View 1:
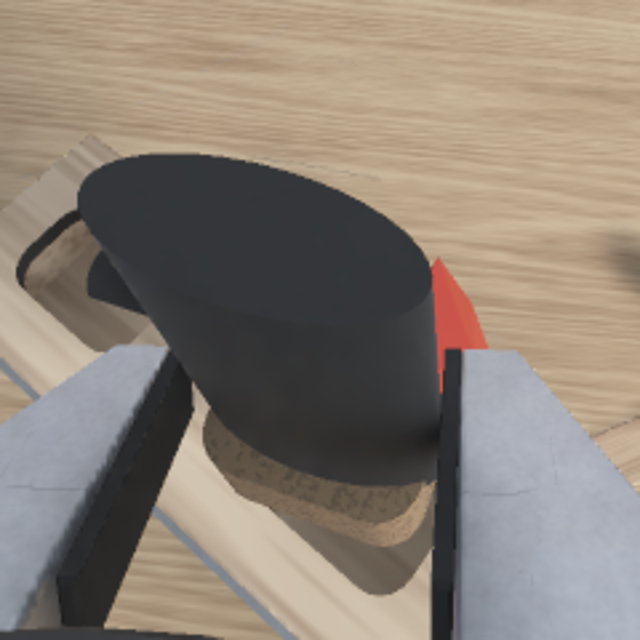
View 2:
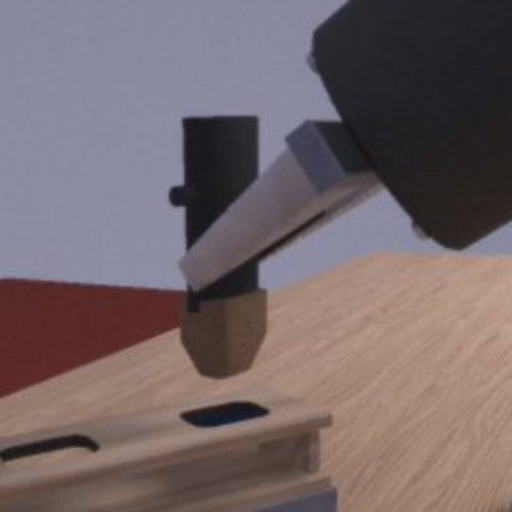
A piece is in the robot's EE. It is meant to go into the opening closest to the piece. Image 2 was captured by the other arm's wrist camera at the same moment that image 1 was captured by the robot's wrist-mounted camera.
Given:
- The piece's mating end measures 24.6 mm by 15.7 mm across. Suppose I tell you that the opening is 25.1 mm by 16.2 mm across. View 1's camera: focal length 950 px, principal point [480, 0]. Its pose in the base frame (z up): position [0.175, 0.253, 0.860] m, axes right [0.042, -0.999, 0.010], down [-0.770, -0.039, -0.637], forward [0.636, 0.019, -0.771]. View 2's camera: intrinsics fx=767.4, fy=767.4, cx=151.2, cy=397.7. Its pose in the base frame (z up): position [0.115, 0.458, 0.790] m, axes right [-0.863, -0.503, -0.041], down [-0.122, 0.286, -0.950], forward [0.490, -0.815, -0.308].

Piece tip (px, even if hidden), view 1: [344, 472]
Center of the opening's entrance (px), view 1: [353, 493]
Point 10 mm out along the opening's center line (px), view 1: [346, 475]
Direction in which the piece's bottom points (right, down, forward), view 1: [-0.01, 0.64, 0.77]
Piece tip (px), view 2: [224, 371]
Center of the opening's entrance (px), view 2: [224, 413]
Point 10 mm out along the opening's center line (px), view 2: [224, 380]
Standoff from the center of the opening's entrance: 13 mm
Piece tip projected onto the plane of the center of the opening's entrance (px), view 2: [225, 413]
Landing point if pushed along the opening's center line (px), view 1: [353, 495]

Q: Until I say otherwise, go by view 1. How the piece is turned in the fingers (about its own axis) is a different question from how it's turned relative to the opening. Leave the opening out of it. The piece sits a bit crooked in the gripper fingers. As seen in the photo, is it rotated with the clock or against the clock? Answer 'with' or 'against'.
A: with

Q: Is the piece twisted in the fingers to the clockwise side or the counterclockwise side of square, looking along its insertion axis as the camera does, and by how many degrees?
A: the clockwise side, 16.7 degrees

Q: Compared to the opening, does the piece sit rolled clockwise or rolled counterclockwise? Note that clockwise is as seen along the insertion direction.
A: Counterclockwise

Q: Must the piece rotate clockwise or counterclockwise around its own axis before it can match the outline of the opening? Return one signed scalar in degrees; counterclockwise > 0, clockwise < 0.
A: -18.5

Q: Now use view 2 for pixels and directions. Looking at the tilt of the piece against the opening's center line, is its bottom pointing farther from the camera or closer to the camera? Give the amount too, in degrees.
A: 0.0 deg
